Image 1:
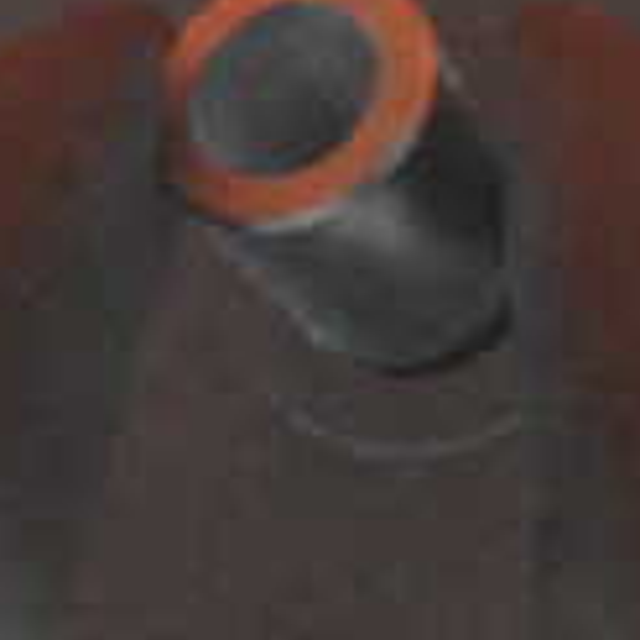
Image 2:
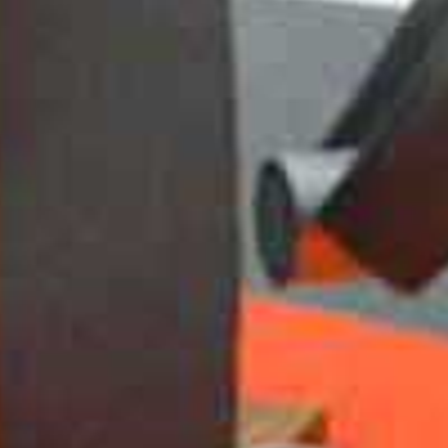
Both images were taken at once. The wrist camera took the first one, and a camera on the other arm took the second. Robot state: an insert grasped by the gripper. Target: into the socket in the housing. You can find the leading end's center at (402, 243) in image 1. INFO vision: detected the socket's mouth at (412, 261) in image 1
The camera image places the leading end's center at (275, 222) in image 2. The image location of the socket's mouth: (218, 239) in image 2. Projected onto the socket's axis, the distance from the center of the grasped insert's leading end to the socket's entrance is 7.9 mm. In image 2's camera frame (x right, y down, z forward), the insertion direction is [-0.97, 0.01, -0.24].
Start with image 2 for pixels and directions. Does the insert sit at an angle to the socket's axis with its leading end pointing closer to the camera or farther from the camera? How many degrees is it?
closer, 12 degrees
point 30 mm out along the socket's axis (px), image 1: (366, 49)
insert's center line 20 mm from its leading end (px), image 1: (297, 106)
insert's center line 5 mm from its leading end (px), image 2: (309, 219)
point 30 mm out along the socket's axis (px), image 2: (433, 232)
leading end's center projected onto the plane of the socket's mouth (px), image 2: (218, 224)
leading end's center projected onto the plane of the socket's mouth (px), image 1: (413, 288)
